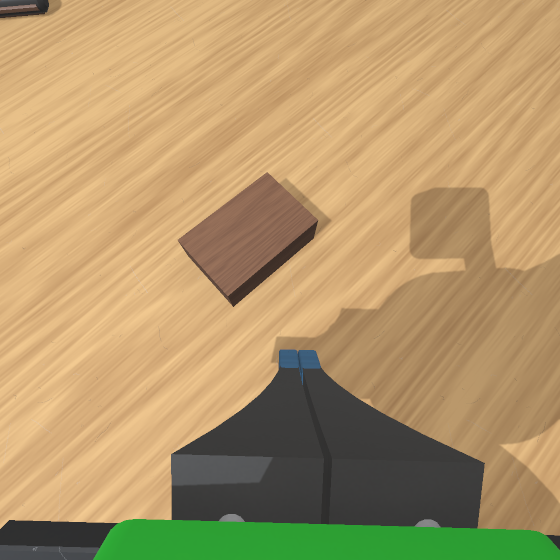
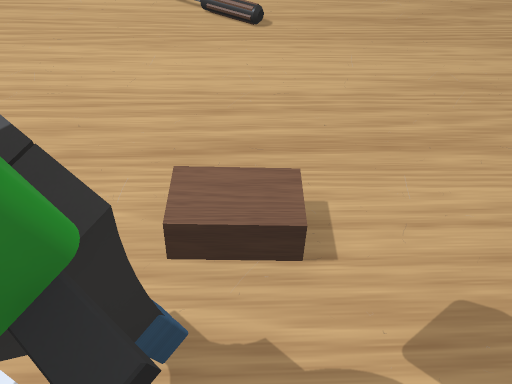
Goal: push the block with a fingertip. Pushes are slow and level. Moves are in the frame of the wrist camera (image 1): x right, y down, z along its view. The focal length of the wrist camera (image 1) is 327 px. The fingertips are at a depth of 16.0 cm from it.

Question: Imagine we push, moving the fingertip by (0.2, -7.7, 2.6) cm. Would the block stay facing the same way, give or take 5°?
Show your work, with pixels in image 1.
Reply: The push goes from (297, 363) to (298, 215).
In image 1, it goes mostly up.
The center of mass is at (250, 239).
The push's line passes right of the center of mass.
Pushing up, right of the center of mass, turns it counterclockwise.
Answer: No

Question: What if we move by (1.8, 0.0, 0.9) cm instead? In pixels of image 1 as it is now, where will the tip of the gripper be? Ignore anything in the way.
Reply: (331, 359)

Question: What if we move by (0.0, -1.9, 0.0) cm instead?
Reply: (297, 325)
